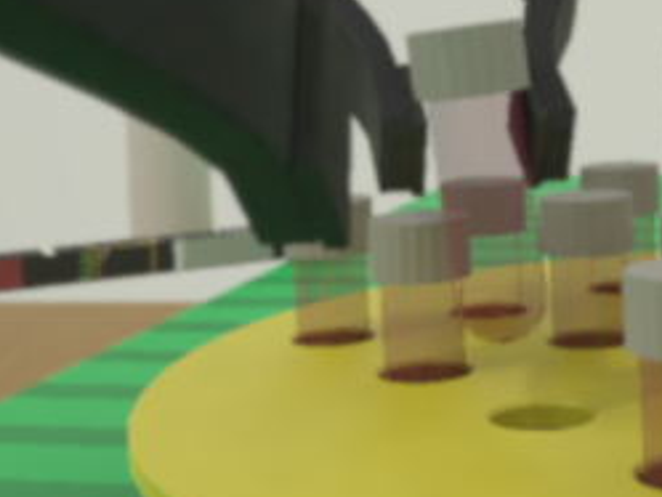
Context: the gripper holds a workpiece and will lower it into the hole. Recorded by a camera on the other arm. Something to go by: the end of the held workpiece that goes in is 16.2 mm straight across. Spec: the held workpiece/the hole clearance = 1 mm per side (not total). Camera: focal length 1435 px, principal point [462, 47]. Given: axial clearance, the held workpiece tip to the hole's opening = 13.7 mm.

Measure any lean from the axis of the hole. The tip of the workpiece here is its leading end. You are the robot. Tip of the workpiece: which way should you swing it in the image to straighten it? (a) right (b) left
b
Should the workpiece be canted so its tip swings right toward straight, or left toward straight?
Left
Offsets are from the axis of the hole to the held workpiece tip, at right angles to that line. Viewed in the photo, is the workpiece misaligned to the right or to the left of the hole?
Left
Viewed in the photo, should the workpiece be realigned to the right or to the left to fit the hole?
Right
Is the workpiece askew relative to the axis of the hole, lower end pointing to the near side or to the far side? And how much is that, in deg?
1 degree to the far side
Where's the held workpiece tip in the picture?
[507, 341]
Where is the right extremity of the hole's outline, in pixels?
[594, 412]
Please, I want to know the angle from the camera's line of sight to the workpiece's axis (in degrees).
76
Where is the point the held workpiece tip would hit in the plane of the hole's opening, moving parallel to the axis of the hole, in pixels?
[510, 418]
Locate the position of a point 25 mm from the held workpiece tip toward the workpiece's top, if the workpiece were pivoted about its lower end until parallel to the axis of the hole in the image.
[500, 198]
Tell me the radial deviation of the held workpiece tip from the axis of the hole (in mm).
5.9
